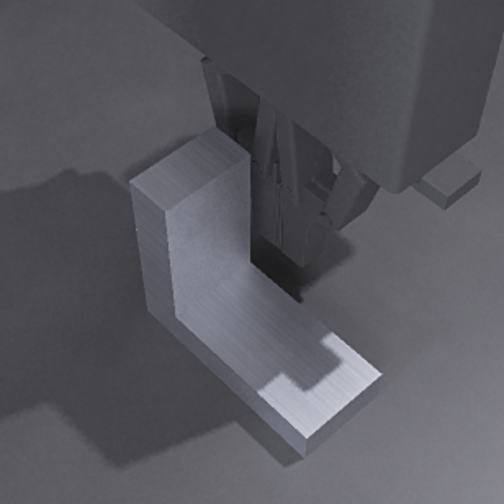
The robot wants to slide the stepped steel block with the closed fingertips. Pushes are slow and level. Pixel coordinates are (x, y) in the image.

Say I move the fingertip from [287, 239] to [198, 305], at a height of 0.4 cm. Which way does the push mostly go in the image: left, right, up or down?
left

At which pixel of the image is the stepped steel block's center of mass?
[230, 289]

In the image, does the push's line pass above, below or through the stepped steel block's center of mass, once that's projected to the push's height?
Above it

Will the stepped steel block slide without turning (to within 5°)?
No.
